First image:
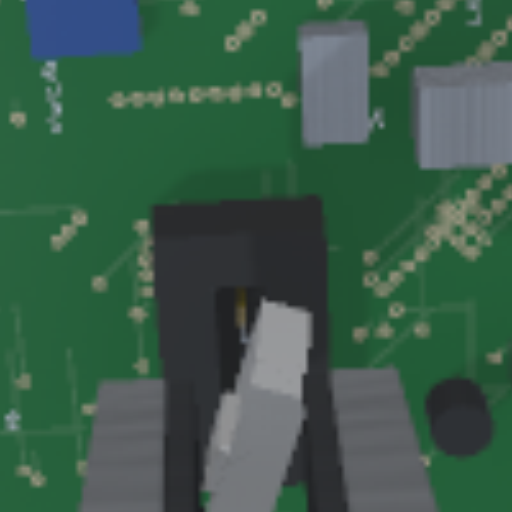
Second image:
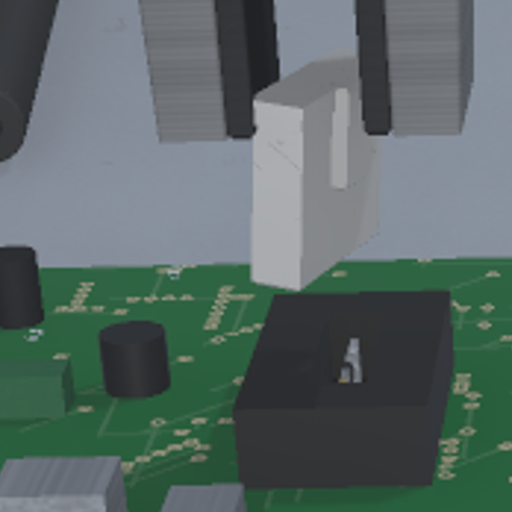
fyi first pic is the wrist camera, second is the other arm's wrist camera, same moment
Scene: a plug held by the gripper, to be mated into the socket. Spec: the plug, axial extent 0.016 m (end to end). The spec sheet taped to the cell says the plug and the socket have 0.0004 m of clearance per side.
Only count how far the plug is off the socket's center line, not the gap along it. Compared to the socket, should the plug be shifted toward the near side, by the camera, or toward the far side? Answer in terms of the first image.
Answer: Toward the far side, 4 mm.

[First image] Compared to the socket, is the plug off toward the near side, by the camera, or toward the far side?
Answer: Toward the near side, 4 mm.

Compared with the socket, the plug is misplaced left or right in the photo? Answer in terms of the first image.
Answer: Right

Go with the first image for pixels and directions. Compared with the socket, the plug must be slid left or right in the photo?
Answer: Left

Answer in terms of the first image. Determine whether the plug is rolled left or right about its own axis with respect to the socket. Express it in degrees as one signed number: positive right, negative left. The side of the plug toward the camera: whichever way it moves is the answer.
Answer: 18

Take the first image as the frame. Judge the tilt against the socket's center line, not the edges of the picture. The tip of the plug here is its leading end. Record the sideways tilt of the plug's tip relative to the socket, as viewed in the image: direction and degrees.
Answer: Right, 6°

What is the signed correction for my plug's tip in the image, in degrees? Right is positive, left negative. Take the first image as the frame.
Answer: -6°

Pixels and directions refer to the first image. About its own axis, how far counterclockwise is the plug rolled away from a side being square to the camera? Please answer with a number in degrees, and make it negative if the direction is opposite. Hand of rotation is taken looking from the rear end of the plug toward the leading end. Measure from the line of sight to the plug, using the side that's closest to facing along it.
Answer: -10

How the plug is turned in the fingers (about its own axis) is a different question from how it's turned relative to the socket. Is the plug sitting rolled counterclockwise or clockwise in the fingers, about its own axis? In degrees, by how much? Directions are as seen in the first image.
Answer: clockwise, 18°
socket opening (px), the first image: [245, 365]
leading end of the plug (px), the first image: [262, 380]
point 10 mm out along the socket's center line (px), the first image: [248, 420]
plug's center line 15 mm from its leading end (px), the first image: [252, 473]
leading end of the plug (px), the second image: [316, 259]
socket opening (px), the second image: [346, 347]
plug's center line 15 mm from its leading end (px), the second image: [320, 89]
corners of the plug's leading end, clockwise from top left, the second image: [251, 284], [332, 227], [378, 235], [300, 293]
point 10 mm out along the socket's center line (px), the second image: [338, 239]
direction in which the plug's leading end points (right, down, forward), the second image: [-0.06, 0.87, 0.48]
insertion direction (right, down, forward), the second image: [0.04, 0.88, 0.48]
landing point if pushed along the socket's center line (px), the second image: [325, 363]
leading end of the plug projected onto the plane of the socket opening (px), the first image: [258, 328]

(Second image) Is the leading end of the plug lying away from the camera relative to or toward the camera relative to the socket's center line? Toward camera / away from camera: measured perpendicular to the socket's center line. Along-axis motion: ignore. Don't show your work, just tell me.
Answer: toward
